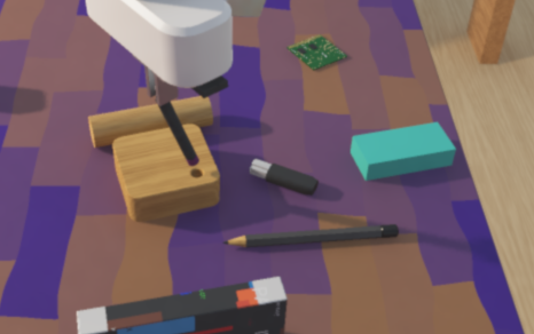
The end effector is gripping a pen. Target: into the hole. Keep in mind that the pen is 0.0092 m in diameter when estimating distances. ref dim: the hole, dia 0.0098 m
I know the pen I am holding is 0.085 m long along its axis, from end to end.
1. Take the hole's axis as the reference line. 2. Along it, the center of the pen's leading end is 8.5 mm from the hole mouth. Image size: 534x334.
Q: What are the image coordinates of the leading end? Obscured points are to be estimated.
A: [194, 162]
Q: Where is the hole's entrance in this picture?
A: [197, 172]
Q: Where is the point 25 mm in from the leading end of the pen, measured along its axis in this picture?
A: [183, 141]
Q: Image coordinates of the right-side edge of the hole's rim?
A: [203, 172]
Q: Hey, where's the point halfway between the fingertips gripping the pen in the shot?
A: [163, 97]
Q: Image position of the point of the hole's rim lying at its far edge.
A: [196, 168]
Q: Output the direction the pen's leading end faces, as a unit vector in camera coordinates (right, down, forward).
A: [0.25, 0.66, 0.71]
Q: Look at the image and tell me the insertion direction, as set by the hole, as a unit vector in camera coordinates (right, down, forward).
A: [-0.04, 0.76, 0.65]
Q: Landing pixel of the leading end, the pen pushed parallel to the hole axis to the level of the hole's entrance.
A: [194, 170]
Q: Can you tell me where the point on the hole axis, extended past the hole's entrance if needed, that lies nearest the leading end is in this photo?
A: [196, 164]
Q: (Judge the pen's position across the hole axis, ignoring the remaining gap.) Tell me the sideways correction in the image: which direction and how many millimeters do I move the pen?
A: Right, 2 mm
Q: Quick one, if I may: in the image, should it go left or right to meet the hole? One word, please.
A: right
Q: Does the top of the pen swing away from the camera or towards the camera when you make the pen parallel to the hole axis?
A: Away
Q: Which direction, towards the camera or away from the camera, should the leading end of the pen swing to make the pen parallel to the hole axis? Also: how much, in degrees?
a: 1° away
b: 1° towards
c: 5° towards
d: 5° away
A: c
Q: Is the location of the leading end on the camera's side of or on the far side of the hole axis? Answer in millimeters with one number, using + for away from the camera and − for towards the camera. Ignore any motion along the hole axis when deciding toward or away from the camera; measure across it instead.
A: 2
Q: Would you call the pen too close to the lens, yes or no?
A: No
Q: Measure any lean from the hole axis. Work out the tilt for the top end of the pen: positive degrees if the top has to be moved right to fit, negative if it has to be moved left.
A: +18°
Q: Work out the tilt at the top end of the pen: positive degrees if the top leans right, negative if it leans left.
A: -18°
